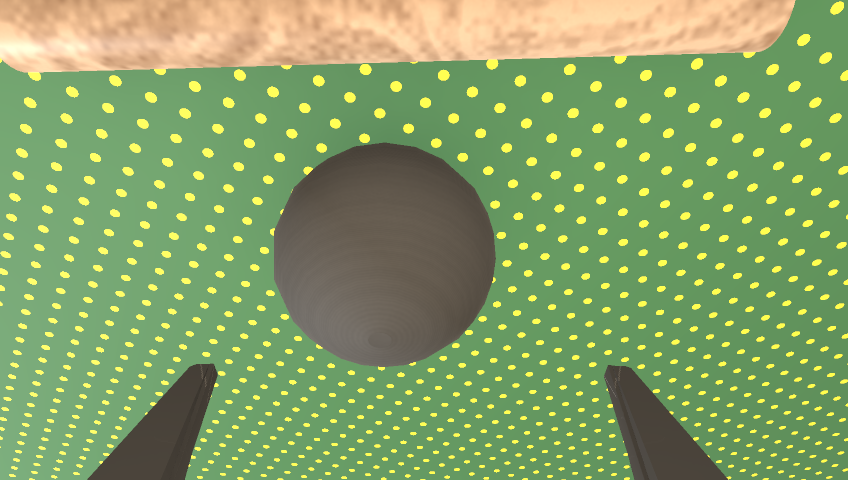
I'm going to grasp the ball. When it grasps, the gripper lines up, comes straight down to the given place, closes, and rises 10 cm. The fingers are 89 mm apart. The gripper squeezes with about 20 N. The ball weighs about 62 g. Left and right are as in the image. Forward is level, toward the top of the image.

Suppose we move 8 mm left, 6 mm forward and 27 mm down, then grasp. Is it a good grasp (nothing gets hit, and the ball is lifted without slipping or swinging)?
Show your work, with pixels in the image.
Open fingertips: (210, 268) and (553, 270)
Their height above the table: 35 mm
Way in: clear.
The fingers overlap it by 23 mm from their tips.
Width at the pads: 56 mm
Once gripped, the pads press on it about 10° from head-on.
Weight: about 62 g
Center of mass: (385, 254), 1 mm horizontally from the middle of where it's gripped
The pads can hold that.
Answer: Yes.

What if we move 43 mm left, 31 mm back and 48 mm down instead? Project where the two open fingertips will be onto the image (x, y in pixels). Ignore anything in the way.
(148, 305) and (419, 307)

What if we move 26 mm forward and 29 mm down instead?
(223, 199) and (597, 203)

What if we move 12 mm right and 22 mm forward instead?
(248, 301) and (686, 303)
